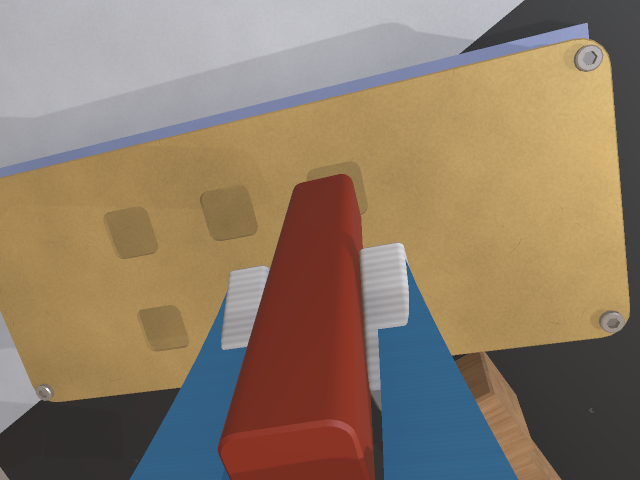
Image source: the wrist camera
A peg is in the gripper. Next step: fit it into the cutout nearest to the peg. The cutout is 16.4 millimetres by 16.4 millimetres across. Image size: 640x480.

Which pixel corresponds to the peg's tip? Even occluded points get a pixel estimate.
(327, 206)
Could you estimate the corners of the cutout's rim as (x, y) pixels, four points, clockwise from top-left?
(304, 170), (358, 159), (369, 213), (316, 223)
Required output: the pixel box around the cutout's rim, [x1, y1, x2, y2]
[304, 159, 369, 223]
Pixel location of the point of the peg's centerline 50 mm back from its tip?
(316, 313)
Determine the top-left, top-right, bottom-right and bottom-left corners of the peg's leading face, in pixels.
(292, 185), (349, 173), (361, 225), (307, 236)
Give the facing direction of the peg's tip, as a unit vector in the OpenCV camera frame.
[0.05, -0.43, 0.90]
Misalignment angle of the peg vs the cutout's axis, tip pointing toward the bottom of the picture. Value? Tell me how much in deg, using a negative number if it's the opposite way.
-8
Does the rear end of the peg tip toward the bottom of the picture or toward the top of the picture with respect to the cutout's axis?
down
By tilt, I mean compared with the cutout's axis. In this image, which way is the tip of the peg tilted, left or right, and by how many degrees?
Left, 6 degrees
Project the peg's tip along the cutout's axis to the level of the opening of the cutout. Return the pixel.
(336, 192)
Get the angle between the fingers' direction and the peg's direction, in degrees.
27 degrees
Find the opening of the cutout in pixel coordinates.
(337, 192)
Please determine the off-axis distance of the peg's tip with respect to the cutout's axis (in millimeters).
0 mm
